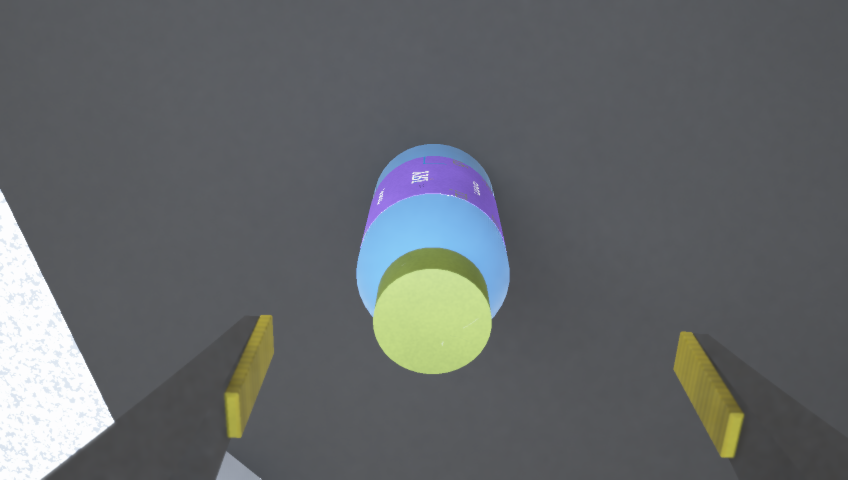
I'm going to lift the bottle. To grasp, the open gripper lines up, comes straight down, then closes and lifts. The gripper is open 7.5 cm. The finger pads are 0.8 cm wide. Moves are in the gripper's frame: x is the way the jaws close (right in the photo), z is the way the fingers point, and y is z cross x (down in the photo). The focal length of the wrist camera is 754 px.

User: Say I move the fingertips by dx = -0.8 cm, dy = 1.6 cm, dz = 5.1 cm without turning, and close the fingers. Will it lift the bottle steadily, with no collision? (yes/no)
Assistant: yes

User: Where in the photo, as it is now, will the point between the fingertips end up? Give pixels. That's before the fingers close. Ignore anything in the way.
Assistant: (431, 294)

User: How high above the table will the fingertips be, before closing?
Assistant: 6.9 cm
